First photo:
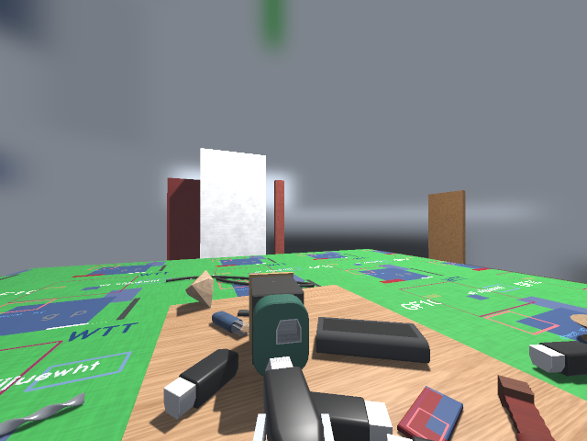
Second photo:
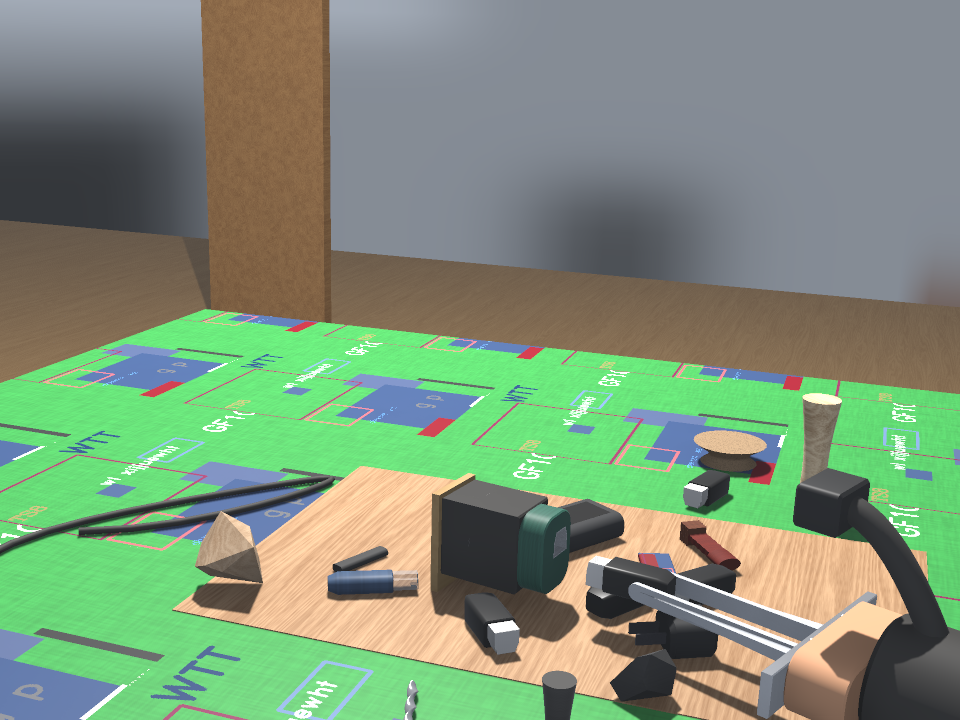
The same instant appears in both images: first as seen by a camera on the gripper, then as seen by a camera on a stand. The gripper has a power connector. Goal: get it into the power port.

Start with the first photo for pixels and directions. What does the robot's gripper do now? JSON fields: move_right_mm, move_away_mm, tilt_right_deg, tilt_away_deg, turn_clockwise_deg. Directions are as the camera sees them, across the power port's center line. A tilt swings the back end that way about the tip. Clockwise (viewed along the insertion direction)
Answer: {"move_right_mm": 11.0, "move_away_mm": -4.8, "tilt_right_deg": -1, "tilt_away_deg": 0, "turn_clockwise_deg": -1}
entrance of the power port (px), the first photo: (288, 331)
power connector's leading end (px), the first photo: (279, 370)
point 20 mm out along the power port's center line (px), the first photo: (295, 348)
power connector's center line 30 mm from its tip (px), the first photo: (290, 418)
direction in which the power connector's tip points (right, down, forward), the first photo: [-0.21, 0.01, 0.98]
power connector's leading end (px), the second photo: (591, 569)
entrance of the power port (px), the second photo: (560, 541)
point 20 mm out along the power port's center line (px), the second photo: (591, 549)
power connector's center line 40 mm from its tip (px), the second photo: (657, 586)
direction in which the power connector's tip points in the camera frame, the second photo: [-0.87, -0.15, 0.47]
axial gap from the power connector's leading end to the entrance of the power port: 24.7 mm
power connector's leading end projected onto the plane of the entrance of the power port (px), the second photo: (552, 559)
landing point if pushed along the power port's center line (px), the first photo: (274, 344)
